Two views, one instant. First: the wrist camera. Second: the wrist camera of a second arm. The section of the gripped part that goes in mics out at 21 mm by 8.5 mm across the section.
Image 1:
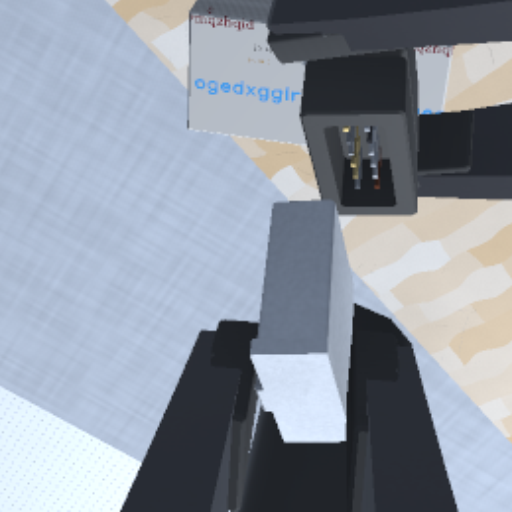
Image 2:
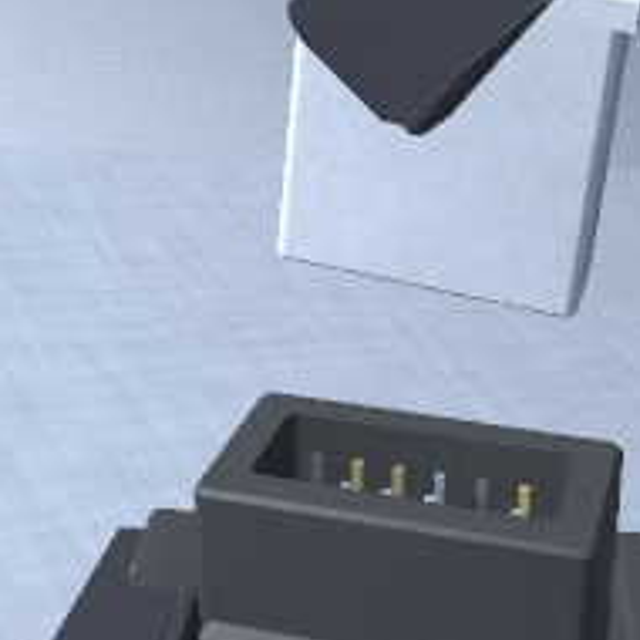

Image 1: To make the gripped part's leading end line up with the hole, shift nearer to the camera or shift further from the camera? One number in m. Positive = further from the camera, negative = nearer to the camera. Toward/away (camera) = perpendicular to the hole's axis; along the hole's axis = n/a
-0.001
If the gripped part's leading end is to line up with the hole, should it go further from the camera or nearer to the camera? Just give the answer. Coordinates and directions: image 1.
nearer
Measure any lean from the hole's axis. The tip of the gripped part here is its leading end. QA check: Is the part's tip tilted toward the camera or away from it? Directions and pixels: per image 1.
The tip is tilted 6° away from the camera.
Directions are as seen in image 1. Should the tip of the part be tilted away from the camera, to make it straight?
No
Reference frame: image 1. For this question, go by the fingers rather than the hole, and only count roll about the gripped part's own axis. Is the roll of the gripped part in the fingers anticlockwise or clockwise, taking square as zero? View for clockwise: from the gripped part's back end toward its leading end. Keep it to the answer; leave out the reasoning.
anticlockwise
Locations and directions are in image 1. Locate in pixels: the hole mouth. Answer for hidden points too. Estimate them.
[361, 168]
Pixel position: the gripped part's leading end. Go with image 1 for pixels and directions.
[315, 245]
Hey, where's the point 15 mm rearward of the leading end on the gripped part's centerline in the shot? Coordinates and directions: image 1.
[308, 344]
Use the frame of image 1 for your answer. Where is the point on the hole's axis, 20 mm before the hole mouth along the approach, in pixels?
[354, 295]
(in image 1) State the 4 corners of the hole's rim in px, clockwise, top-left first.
[322, 126], [384, 125], [396, 206], [341, 206]
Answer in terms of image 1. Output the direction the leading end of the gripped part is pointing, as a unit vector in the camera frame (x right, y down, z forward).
[0.07, -0.68, 0.73]
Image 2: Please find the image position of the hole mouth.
[414, 463]
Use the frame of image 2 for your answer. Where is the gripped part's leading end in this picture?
[435, 263]
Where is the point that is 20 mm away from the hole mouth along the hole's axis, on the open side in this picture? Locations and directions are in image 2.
[422, 192]
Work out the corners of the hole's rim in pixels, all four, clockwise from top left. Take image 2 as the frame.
[288, 412], [577, 455], [556, 522], [247, 472]
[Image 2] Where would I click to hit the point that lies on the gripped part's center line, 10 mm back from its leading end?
[452, 131]
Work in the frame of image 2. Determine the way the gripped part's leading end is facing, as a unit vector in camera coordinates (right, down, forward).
[-0.11, 0.93, 0.36]
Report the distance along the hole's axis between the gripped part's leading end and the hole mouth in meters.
0.013 m
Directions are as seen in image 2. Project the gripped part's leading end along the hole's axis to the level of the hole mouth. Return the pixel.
[430, 422]
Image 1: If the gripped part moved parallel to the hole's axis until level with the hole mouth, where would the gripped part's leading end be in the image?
[322, 170]
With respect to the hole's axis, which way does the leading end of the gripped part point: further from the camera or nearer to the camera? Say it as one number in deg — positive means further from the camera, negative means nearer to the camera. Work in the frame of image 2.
3
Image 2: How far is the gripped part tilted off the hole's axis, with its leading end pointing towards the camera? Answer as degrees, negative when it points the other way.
-3
